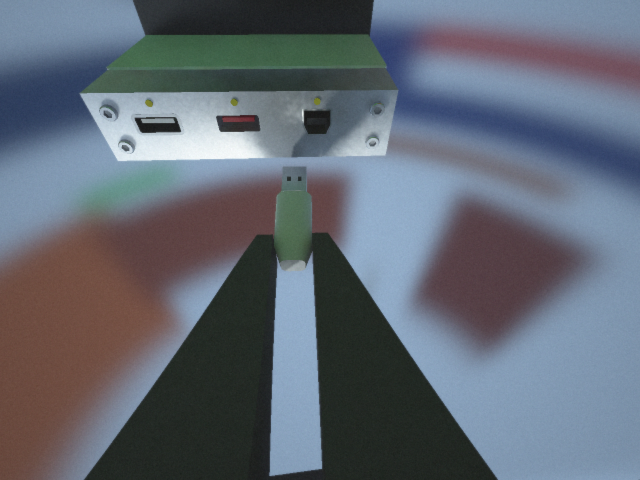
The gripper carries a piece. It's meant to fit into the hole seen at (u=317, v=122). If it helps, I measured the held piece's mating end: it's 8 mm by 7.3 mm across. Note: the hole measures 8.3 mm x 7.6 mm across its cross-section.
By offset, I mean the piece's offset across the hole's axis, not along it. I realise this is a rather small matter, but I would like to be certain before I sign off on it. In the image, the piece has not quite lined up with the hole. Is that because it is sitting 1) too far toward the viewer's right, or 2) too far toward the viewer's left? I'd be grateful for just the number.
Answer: 2
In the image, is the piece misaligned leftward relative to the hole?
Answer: Yes
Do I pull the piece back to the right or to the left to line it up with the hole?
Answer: right
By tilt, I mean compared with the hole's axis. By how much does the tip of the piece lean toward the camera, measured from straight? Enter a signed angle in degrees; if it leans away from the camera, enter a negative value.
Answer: 11°
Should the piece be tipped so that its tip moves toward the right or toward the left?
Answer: Its tip should move toward the left.
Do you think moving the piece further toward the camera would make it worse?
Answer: No
